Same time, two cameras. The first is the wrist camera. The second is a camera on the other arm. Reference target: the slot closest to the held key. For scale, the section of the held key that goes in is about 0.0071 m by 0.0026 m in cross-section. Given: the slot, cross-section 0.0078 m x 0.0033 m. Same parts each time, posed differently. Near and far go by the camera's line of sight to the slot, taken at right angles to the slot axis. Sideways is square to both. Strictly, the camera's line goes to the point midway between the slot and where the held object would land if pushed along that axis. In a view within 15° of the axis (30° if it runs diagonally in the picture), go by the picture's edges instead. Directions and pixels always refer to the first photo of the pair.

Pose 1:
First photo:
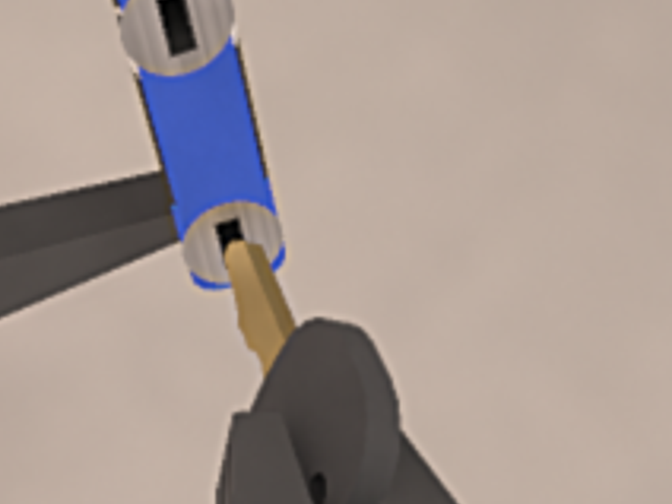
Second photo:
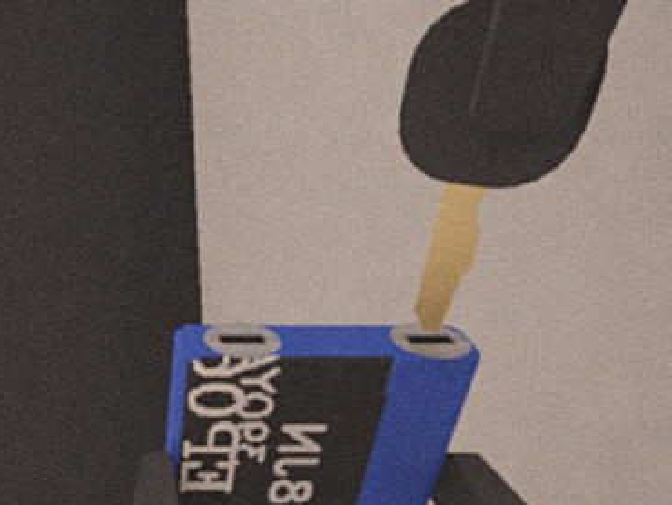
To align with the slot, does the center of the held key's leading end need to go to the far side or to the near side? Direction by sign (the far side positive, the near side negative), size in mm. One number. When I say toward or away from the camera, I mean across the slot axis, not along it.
0.0
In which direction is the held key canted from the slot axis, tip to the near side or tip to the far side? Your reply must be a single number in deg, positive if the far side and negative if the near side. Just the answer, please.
1
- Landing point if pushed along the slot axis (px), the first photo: (233, 243)

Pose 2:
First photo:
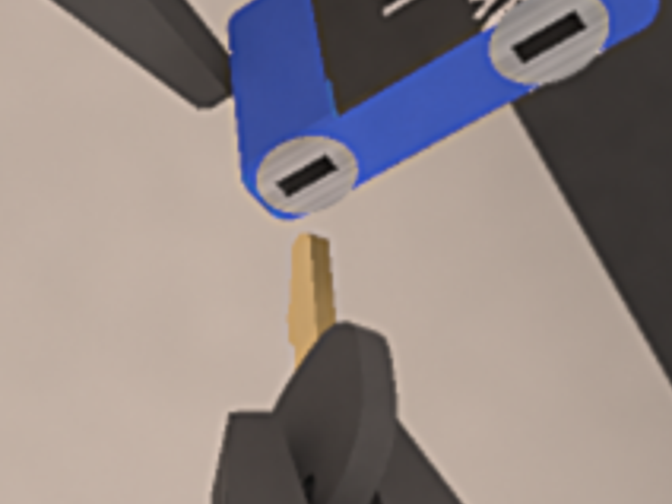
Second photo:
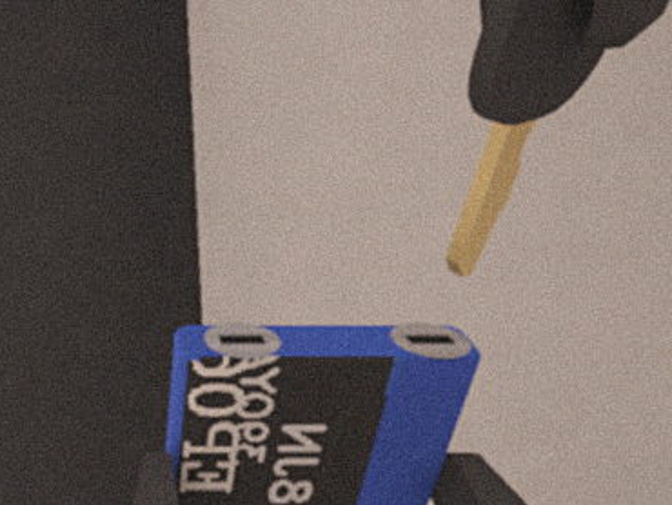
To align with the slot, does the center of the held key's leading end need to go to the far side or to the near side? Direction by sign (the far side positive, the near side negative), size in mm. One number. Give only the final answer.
-0.8
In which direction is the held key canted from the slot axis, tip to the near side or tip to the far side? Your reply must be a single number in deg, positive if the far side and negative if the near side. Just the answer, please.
6
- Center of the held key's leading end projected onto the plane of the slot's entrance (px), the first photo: (296, 182)
